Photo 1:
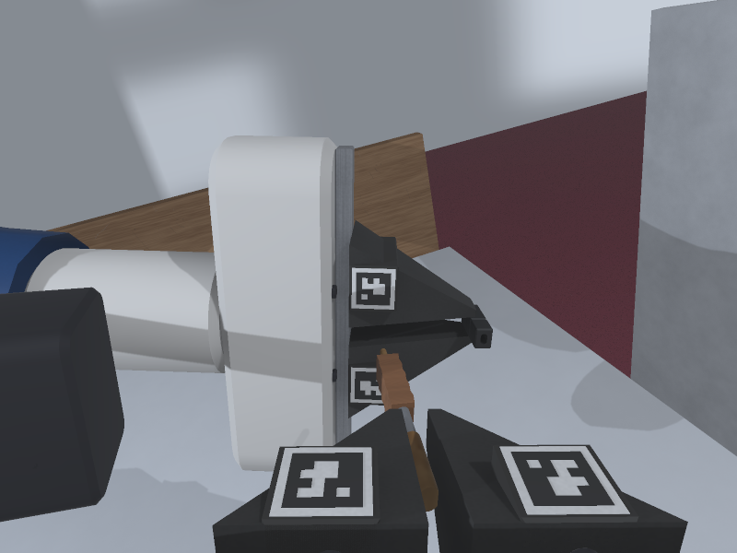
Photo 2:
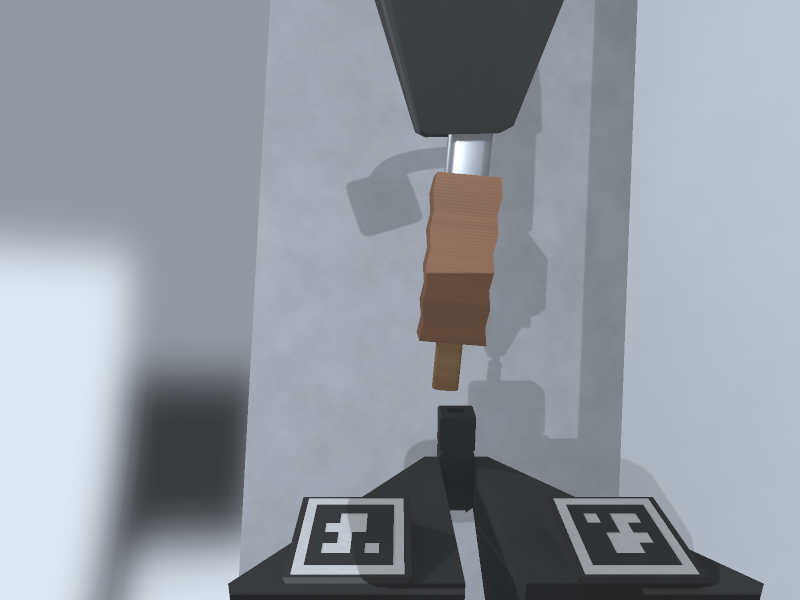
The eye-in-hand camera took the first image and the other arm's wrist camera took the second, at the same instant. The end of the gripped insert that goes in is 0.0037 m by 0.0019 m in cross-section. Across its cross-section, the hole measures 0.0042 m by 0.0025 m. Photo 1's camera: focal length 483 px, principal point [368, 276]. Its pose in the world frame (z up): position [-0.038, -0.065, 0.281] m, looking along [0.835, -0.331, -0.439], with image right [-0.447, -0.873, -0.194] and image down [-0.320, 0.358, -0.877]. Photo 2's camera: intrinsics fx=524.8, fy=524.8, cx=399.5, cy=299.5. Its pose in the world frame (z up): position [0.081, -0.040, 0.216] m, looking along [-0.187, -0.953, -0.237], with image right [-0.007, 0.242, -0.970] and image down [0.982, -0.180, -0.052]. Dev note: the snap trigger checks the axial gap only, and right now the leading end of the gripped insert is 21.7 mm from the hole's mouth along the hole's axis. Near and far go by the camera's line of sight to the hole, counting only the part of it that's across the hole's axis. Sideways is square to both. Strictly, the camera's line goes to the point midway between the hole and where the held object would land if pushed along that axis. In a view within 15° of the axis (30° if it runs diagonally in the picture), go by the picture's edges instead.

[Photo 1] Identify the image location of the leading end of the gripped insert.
[382, 353]
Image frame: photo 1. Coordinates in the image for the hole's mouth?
[483, 339]
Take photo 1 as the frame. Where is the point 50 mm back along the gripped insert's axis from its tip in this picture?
[422, 479]
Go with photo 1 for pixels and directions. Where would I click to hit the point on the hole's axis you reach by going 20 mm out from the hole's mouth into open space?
[499, 367]
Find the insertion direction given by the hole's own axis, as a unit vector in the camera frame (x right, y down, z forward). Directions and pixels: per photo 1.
[-0.04, -0.34, 0.94]
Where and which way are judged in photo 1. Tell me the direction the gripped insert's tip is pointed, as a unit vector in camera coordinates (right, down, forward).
[-0.15, -0.42, 0.90]
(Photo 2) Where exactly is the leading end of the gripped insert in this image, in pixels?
[444, 388]
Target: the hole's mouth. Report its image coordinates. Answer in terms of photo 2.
[456, 410]
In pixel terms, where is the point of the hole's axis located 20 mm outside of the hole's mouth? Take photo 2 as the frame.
[458, 323]
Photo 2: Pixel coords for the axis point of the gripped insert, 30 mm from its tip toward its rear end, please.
[466, 170]
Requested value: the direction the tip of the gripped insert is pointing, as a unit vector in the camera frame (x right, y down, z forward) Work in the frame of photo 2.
[-0.09, 0.99, 0.12]
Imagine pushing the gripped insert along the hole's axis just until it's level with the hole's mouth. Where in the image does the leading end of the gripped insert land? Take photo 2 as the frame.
[441, 523]
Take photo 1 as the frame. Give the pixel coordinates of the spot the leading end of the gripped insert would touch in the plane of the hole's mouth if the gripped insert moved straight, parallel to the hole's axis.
[379, 323]
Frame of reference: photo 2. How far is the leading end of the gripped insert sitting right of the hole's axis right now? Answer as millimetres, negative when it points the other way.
-2
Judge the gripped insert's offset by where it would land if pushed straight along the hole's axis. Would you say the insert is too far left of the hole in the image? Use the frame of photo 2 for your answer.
Yes
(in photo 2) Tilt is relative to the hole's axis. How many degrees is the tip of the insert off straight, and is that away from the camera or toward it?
7°, toward the camera
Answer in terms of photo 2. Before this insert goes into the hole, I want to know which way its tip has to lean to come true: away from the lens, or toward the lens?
Away from the lens
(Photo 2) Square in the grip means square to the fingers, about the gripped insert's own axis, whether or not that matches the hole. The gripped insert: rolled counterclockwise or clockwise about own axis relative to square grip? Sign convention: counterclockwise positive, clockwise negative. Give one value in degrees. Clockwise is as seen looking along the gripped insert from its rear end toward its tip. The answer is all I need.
0
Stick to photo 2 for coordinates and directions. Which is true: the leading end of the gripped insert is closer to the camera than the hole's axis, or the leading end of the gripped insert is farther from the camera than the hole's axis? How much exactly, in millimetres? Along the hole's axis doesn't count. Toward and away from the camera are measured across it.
closer, 39 mm
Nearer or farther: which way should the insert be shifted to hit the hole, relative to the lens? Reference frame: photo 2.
Farther
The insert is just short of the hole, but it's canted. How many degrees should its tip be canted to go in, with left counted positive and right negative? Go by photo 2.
-4°
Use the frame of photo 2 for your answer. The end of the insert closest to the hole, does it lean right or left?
It leans left.
